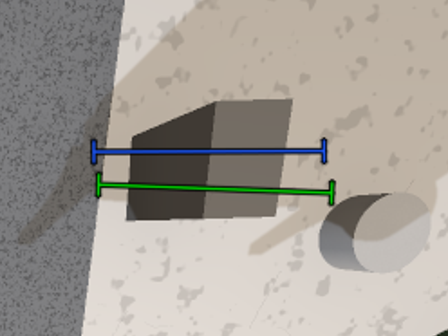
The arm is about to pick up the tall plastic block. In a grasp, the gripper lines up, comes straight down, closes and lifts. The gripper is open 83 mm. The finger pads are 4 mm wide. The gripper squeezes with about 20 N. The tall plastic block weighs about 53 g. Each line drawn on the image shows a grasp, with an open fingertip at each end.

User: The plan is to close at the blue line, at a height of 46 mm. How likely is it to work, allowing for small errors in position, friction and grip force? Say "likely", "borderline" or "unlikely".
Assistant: likely
